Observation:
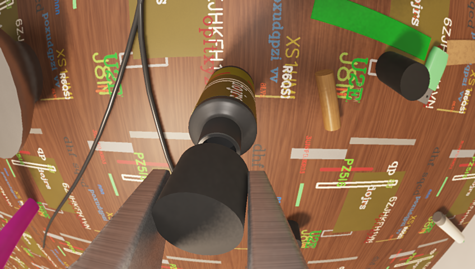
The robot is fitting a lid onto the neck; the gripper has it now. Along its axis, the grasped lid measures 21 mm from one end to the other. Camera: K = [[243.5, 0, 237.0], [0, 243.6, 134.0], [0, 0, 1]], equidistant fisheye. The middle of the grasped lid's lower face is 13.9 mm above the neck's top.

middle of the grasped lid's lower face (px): [212, 174]
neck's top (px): [218, 152]
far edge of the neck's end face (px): [214, 170]
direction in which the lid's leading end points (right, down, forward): [0.10, -0.45, 0.89]
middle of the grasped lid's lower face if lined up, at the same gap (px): [213, 178]
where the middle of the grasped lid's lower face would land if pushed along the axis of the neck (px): [217, 149]

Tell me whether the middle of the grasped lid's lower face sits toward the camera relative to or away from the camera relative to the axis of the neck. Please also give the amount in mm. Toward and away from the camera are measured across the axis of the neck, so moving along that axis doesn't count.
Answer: 1 mm toward

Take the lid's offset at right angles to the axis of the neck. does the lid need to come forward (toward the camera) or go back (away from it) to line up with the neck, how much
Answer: back, 1 mm
